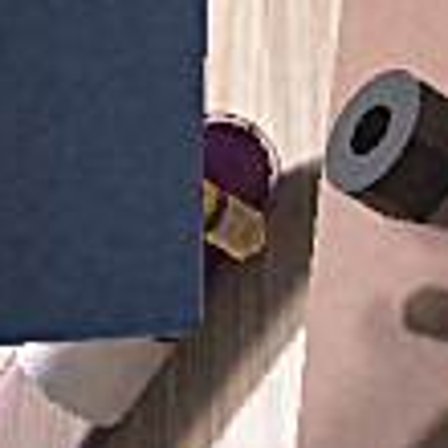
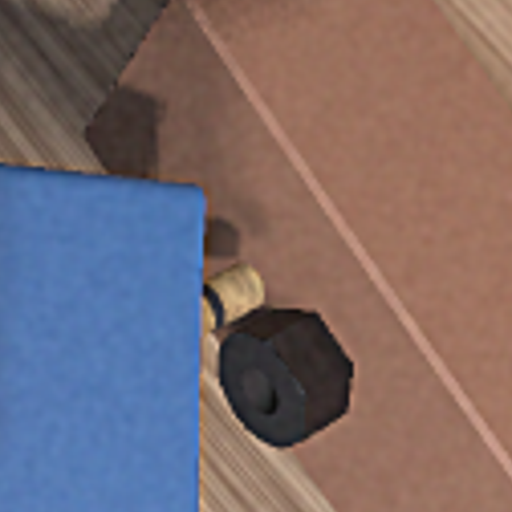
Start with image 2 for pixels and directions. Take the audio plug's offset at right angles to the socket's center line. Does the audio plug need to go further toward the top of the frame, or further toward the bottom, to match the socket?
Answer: Further toward the bottom
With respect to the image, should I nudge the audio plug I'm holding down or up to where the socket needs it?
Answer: down
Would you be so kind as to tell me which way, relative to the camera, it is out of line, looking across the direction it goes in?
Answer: Toward the camera
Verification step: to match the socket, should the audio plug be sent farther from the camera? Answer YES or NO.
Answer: YES
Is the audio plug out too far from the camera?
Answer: No
